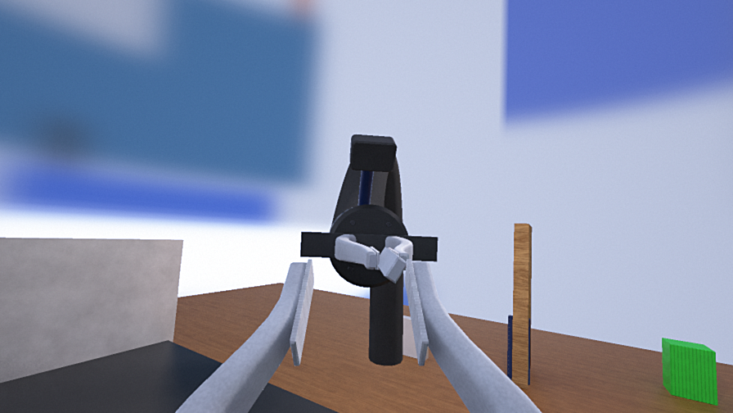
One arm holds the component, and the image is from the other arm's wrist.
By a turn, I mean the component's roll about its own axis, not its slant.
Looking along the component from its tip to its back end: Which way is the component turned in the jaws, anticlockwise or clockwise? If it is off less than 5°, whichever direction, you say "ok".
Clockwise
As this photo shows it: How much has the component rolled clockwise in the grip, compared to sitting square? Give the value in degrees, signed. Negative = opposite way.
32
